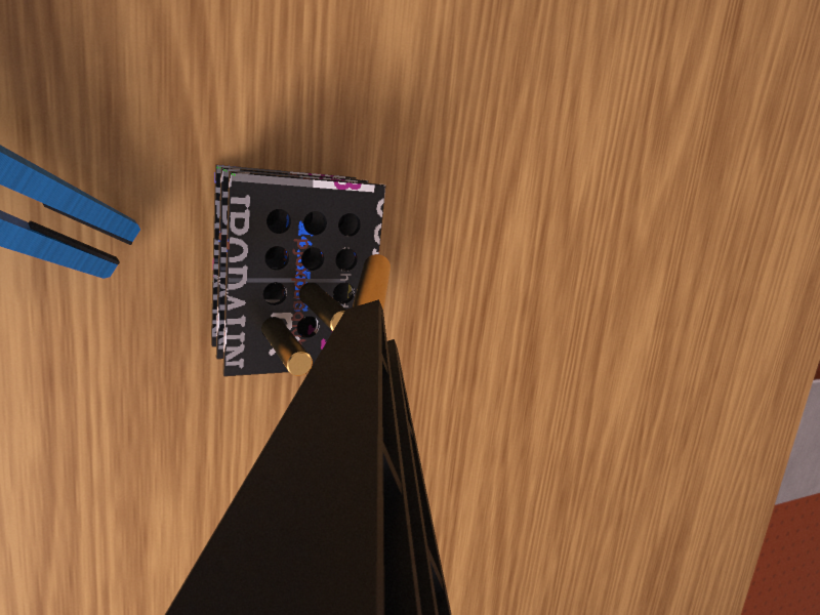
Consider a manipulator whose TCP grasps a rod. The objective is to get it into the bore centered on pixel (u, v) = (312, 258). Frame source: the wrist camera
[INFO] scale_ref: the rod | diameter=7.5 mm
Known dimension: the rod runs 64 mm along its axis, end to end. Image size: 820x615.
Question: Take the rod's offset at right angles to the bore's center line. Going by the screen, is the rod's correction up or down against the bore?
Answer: The correction is down on the screen.
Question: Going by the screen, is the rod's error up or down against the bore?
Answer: The error is up on the screen.
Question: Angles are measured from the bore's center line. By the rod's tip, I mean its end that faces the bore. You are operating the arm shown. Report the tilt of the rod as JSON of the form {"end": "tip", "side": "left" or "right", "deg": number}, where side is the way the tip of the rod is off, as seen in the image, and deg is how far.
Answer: {"end": "tip", "side": "right", "deg": 27}
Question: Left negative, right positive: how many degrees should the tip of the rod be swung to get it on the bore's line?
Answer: -27°
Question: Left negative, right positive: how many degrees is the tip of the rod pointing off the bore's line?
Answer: 27°
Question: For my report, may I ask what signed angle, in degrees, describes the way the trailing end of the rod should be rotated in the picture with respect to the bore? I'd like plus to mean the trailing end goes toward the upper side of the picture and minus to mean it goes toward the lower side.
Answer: +9°
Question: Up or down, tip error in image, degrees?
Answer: Up 9°
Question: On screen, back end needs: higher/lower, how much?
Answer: Higher, 9°
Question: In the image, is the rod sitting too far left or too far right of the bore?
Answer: Right
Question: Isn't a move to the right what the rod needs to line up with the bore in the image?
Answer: No
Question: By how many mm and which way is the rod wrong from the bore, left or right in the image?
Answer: 7 mm right
